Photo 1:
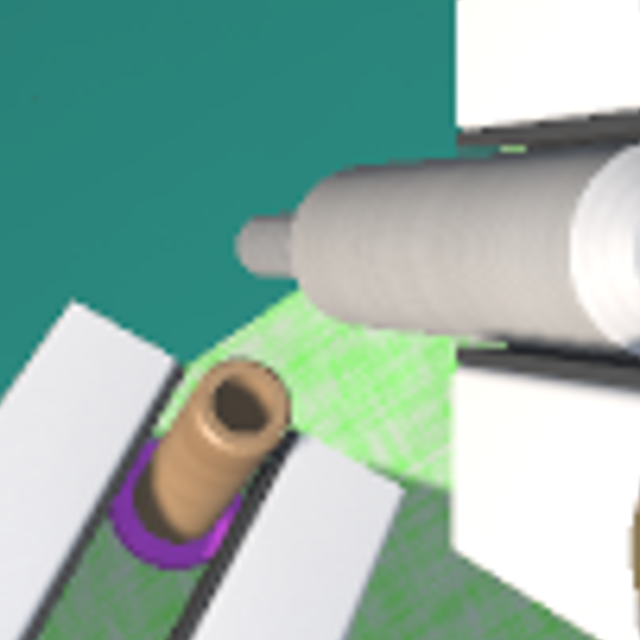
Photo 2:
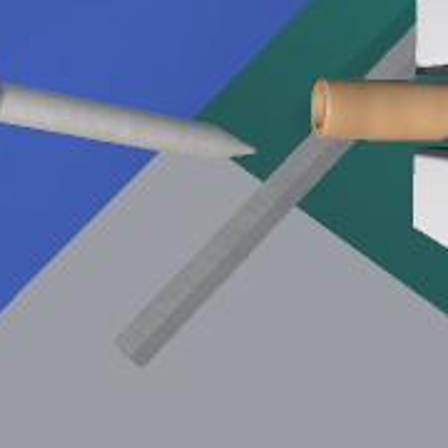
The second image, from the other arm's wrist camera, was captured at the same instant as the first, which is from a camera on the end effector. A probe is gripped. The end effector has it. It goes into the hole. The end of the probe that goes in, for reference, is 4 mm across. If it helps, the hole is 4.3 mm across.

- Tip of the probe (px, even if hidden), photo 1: (248, 244)
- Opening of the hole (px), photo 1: (243, 404)
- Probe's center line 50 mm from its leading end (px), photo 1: (444, 247)
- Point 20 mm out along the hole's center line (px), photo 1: (311, 306)
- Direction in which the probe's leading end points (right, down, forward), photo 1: [-0.22, 0.01, 0.97]
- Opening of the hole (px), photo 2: (318, 108)
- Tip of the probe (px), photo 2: (254, 150)
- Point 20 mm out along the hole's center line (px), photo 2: (135, 104)
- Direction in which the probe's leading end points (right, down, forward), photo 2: [0.79, 0.20, 0.58]
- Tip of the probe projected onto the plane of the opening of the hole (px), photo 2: (297, 151)
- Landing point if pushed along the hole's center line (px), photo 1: (232, 271)
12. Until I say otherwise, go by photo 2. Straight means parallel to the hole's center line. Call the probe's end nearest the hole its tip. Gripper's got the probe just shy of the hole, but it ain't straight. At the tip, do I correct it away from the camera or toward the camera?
Toward
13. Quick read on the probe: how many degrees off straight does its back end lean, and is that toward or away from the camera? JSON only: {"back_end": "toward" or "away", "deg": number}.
{"back_end": "toward", "deg": 18}
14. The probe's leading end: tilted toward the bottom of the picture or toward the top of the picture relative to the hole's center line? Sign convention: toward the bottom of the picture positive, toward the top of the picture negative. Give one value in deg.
9
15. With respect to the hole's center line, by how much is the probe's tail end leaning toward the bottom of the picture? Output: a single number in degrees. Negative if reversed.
-9
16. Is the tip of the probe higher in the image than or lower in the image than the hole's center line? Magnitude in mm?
Lower, 4.9 mm
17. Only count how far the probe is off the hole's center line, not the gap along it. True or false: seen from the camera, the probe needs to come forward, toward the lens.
True
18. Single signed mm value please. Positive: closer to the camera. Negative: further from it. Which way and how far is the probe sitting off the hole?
-8.1
